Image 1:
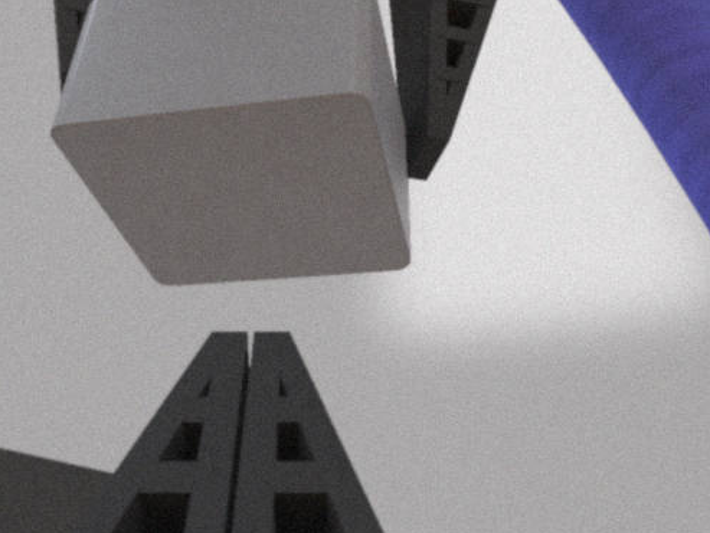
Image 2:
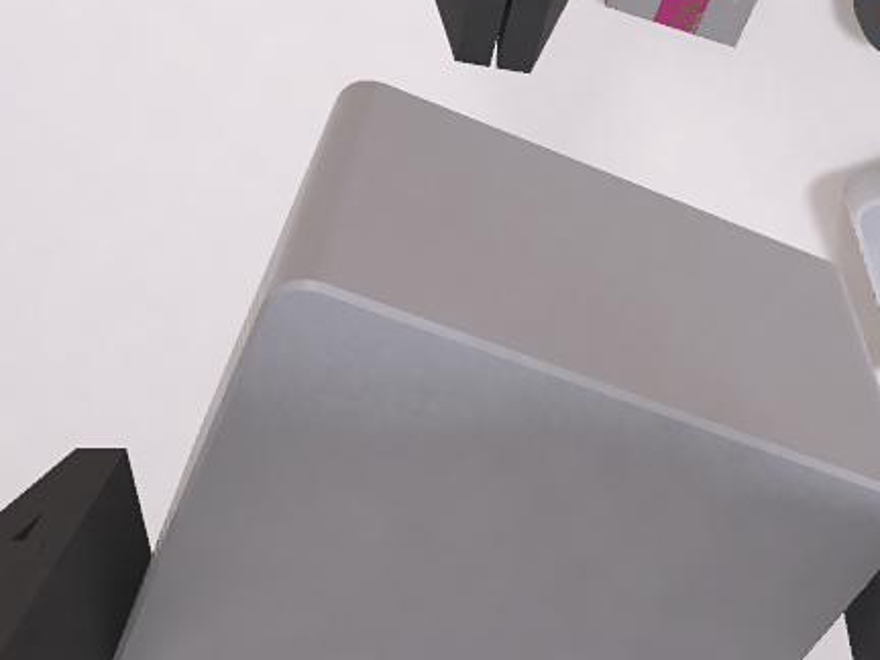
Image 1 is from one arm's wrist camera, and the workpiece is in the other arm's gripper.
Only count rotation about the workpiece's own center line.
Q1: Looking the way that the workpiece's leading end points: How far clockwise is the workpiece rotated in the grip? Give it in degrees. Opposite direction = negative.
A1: 25

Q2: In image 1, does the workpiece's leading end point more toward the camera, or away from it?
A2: Toward

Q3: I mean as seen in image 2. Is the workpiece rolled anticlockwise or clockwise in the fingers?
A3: Clockwise
